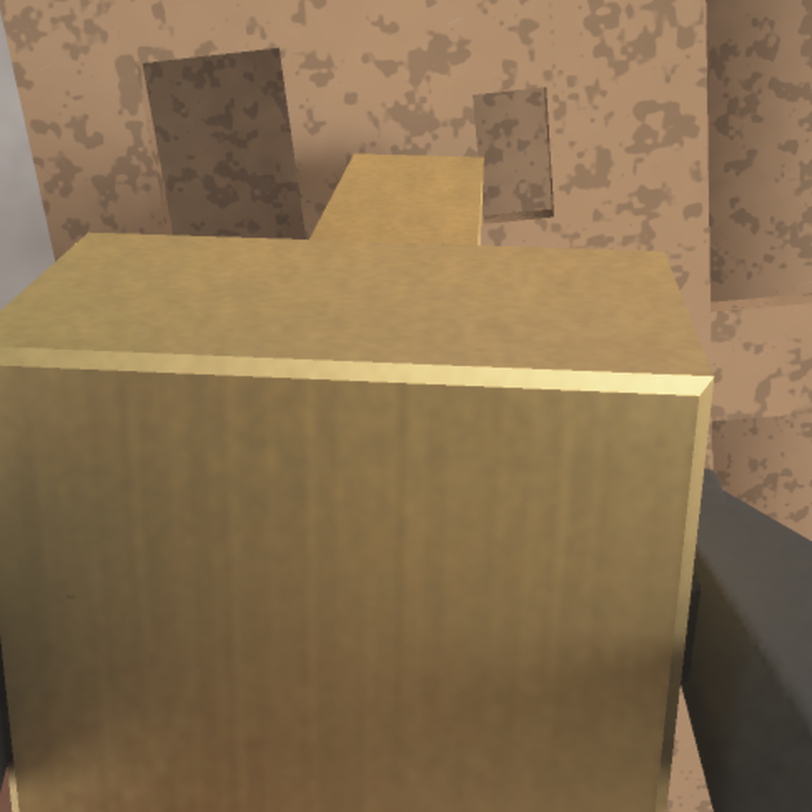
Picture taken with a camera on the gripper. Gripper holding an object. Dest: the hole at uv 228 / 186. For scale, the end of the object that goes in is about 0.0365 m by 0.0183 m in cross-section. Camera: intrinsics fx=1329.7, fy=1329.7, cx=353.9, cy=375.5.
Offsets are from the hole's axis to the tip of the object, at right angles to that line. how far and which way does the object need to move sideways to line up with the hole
30.6 mm left
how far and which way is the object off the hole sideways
30.6 mm right
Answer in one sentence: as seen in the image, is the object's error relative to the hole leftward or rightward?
Its error is rightward.
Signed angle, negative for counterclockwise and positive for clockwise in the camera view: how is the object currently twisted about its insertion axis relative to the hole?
6.9°
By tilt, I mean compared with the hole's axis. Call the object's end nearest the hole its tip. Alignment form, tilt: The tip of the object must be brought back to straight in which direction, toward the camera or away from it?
The tip must be brought back 1.6° toward the camera.
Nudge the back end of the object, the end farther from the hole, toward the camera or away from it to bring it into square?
Away from it
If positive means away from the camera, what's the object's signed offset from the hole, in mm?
+2.7 mm
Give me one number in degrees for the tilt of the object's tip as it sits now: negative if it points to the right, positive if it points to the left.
-3.6°
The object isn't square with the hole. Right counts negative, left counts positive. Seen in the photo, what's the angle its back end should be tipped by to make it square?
-3.6°
